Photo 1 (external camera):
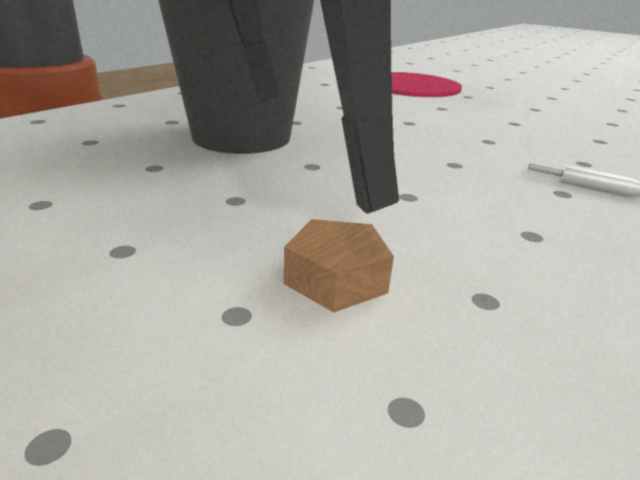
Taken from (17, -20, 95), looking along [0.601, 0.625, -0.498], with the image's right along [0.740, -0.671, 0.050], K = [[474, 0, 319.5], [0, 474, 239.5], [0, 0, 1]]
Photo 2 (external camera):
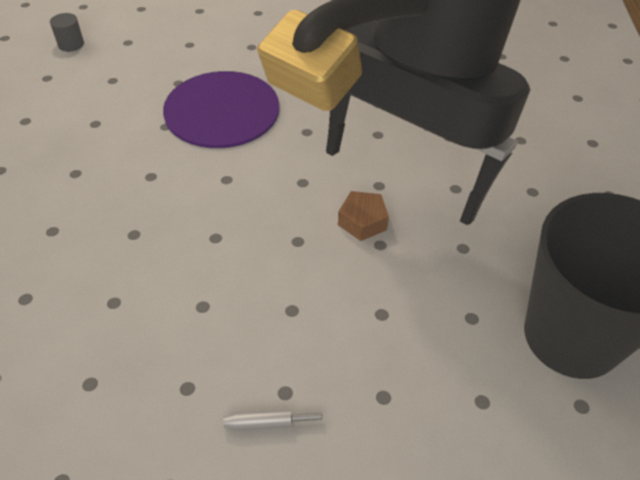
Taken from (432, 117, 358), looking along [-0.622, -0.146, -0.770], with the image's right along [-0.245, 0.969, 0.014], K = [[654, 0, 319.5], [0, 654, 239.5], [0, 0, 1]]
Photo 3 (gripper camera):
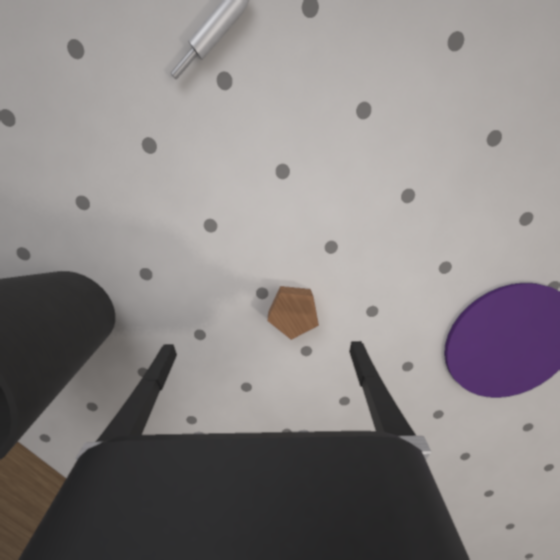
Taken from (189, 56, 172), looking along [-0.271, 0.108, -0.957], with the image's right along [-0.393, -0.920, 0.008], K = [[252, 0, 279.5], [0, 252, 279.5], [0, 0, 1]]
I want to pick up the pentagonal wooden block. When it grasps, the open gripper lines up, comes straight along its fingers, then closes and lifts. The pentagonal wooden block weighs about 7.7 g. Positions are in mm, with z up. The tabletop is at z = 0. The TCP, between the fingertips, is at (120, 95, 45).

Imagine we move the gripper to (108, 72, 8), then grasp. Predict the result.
It's held firmly, and lifts cleanly.
